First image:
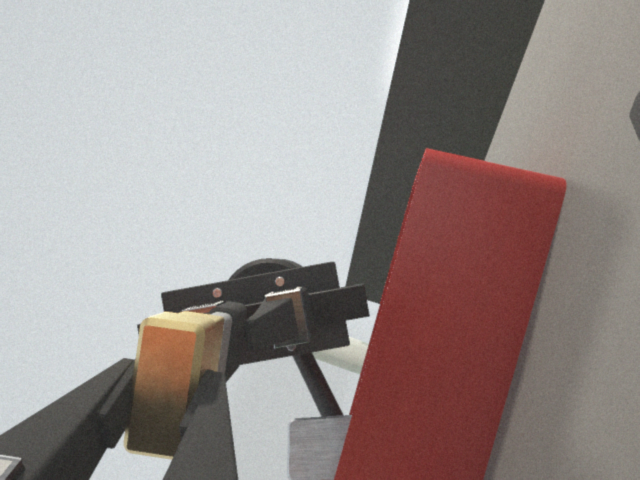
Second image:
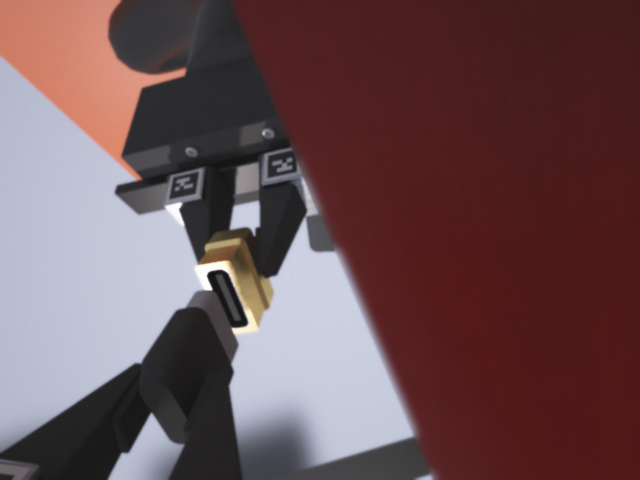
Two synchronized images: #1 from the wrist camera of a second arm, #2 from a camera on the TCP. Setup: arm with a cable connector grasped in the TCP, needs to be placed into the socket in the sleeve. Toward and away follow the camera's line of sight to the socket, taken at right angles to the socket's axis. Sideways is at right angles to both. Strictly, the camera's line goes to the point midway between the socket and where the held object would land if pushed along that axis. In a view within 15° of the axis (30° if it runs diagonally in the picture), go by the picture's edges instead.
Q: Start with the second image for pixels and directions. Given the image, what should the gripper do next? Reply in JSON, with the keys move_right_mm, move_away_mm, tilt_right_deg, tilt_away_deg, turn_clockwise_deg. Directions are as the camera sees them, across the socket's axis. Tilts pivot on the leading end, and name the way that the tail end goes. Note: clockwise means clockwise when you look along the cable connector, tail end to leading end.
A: {"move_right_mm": 0.1, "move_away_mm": 0.0, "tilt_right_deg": 0, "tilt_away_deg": 0, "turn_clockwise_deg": 0}

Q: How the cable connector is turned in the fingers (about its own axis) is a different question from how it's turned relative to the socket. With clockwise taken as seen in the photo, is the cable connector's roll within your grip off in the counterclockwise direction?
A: Yes

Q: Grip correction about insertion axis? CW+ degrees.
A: +18°

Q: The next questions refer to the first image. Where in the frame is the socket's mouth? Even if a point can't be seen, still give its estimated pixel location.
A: [196, 363]

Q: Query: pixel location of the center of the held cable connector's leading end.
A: [208, 354]

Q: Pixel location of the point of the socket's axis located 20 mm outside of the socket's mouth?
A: [216, 347]

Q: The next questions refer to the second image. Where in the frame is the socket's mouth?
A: [228, 299]

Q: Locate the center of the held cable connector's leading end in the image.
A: [217, 320]

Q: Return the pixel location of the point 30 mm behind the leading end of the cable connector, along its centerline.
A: [178, 398]

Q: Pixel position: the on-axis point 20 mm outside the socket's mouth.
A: [207, 340]

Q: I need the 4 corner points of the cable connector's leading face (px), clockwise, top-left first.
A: [191, 291], [214, 287], [241, 348], [219, 350]

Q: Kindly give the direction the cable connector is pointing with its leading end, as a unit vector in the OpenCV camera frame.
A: [0.09, -0.49, 0.87]

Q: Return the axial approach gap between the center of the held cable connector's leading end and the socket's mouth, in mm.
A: 11 mm

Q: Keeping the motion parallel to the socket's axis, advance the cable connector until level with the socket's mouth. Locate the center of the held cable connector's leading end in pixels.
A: [227, 299]

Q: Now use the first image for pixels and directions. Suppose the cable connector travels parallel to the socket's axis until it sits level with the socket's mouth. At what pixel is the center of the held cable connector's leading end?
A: [196, 363]

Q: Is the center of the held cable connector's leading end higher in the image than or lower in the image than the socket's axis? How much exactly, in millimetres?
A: 0 mm
